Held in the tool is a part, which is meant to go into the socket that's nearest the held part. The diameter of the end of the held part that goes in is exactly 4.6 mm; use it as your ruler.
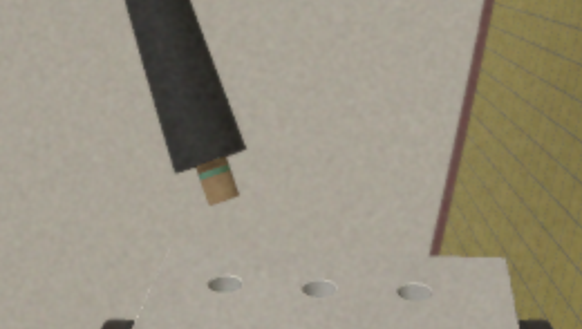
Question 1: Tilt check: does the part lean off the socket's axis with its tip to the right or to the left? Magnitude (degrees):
16° right

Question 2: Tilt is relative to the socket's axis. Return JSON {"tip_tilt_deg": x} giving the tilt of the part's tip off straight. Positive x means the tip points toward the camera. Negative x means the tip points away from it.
{"tip_tilt_deg": 24}

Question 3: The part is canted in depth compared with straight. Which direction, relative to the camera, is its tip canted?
Toward the camera

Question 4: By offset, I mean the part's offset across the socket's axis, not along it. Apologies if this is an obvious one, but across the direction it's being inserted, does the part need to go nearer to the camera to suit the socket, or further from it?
further

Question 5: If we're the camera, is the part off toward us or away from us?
toward us

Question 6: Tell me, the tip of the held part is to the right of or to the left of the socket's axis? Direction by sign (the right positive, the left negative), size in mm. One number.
0

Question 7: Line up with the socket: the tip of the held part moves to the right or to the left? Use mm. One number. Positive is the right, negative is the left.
0
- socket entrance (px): [225, 283]
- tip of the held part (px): [224, 201]
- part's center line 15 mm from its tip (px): [189, 99]
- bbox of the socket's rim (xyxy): [209, 275, 242, 291]
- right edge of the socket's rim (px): [242, 282]
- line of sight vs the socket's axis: 60°
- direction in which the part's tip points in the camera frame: [0.33, 0.95, -0.01]

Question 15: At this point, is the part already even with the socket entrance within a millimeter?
no
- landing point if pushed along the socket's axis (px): [228, 286]
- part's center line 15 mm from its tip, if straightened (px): [220, 99]
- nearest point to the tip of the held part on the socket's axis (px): [221, 198]
